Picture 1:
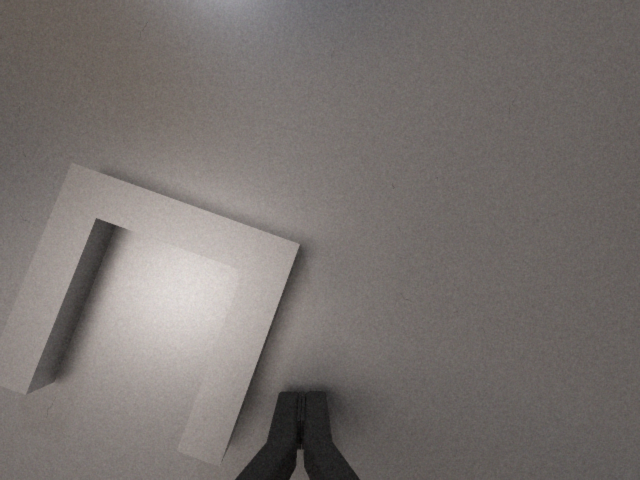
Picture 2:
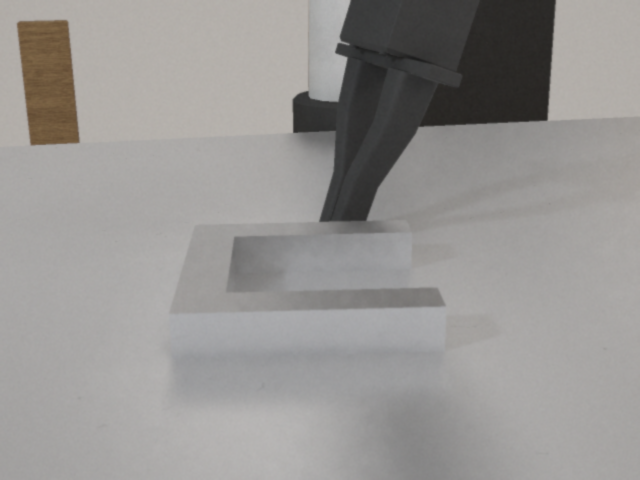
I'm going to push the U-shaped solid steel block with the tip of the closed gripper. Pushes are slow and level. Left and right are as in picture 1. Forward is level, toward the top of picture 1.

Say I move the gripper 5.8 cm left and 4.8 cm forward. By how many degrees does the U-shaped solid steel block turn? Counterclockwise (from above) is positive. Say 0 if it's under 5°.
0
